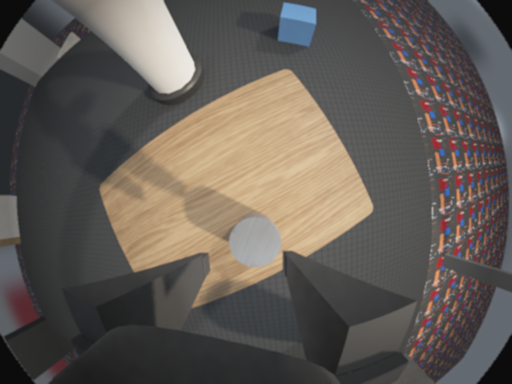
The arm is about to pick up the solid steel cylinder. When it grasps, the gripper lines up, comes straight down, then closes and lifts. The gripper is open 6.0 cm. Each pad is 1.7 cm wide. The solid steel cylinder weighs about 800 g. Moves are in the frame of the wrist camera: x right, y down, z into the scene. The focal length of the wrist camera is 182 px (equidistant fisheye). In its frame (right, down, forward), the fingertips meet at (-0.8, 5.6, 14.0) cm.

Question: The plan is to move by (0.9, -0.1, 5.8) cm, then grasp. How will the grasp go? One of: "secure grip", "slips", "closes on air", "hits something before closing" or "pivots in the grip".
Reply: secure grip
